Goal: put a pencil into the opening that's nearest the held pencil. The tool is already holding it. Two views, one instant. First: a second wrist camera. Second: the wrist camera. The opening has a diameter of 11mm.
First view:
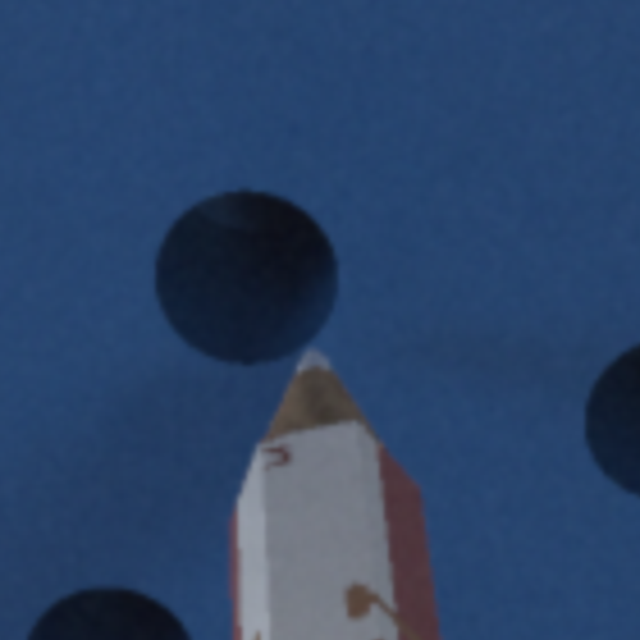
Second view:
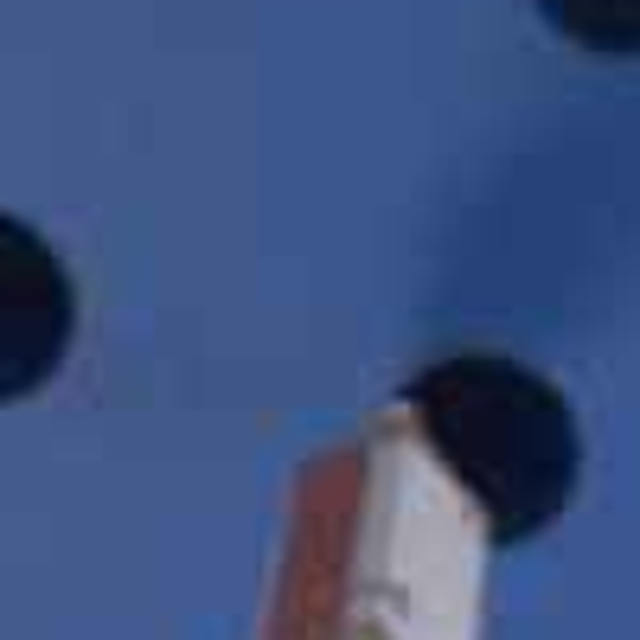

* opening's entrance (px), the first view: [246, 279]
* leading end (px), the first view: [313, 357]
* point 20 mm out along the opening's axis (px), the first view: [238, 418]
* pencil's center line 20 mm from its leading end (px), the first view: [324, 504]
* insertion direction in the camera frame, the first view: [0.00, -0.55, 0.84]
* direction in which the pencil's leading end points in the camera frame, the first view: [-0.04, -0.55, 0.84]
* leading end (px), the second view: [399, 412]
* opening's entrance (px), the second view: [479, 453]
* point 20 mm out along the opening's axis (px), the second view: [482, 579]
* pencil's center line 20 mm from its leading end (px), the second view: [379, 538]
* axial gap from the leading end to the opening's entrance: 3.4 mm
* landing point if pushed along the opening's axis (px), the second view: [400, 392]
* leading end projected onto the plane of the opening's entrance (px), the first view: [313, 334]

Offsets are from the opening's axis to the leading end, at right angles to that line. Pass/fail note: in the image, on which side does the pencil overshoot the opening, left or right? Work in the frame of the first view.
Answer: Right

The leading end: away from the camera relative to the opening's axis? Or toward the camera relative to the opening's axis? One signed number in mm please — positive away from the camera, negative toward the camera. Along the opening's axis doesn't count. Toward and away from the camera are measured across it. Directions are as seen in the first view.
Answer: 3.3

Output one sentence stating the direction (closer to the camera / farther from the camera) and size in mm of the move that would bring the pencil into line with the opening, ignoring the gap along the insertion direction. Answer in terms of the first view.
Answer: Move it 3.3 mm closer to the camera.

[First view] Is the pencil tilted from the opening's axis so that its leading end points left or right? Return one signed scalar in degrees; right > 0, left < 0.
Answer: -2
